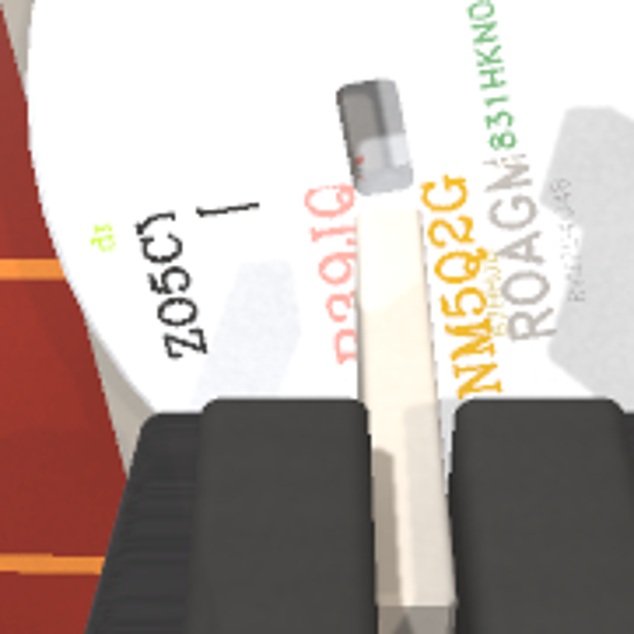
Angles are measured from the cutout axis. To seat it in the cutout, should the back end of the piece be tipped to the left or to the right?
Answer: left

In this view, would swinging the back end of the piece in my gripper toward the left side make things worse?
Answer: No

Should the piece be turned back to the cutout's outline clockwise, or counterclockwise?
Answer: counterclockwise

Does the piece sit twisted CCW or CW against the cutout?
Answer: It sits twisted 12° CW.

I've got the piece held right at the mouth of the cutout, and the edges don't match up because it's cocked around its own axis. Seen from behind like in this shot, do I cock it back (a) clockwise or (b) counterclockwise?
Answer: b

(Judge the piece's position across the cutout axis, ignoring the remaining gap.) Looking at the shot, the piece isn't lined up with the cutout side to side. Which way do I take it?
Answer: Left

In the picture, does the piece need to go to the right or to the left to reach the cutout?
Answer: It needs to go to the left.

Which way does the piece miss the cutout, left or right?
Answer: right

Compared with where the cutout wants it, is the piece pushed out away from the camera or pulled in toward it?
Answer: Pulled in

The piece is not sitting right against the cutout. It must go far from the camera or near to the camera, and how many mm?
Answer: Far from the camera, by 0.9 mm.

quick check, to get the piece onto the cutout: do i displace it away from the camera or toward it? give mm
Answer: away from the camera, 0.9 mm

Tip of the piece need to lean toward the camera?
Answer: No

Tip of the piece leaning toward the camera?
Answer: Yes
